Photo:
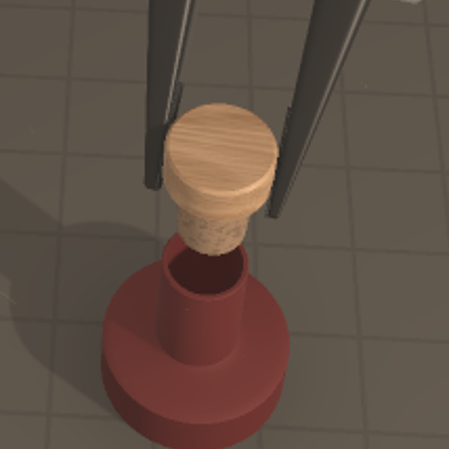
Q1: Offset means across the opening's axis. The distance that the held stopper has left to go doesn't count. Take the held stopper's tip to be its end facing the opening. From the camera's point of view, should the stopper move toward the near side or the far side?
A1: Toward the near side.
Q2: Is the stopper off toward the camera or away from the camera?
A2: away from the camera
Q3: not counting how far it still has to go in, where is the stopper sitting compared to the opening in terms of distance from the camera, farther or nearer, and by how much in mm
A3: farther, 4.8 mm
